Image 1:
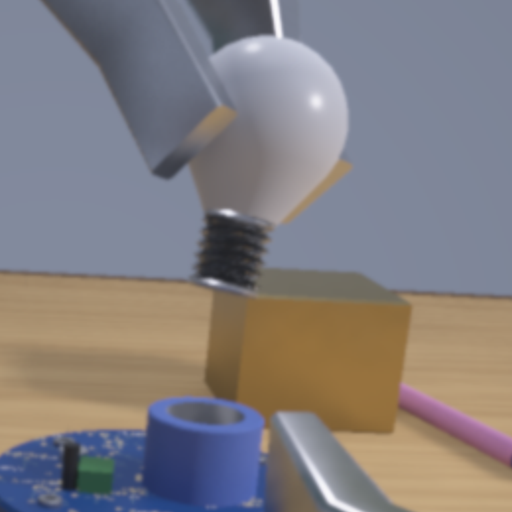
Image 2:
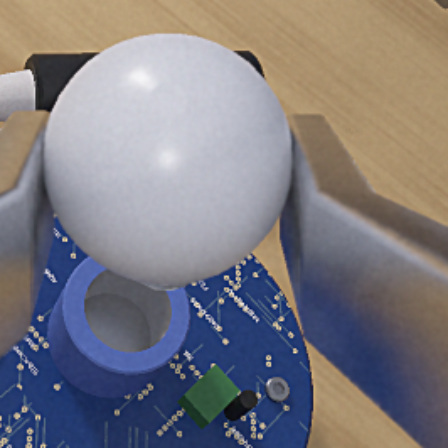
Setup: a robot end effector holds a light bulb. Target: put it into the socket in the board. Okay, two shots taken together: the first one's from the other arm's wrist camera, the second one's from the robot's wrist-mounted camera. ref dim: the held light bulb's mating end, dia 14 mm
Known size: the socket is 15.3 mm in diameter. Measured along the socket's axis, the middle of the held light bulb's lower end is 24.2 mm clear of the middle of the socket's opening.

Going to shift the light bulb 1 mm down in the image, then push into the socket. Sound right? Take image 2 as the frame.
Not yet. Swing the light bulb's upper end 15 degrees right and 3 degrees up in the image, pivoting on its leading end. Then make that move, and guide it straight in.
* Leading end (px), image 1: [221, 291]
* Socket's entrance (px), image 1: [205, 413]
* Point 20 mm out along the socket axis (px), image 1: [215, 312]
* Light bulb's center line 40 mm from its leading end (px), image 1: [272, 80]
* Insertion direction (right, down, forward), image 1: [-0.06, 0.96, 0.27]
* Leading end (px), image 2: [166, 247]
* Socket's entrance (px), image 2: [128, 307]
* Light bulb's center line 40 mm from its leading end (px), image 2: [168, 129]
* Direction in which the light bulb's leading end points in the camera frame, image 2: [-0.01, 0.48, 0.88]
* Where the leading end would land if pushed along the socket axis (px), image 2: [128, 302]
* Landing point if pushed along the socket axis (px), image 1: [209, 414]

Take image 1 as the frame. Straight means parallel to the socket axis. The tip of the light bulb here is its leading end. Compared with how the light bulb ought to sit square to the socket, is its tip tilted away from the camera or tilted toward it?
Toward it

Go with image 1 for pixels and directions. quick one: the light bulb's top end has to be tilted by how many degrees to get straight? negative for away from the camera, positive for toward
+14°

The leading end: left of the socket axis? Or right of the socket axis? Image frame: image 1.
Right
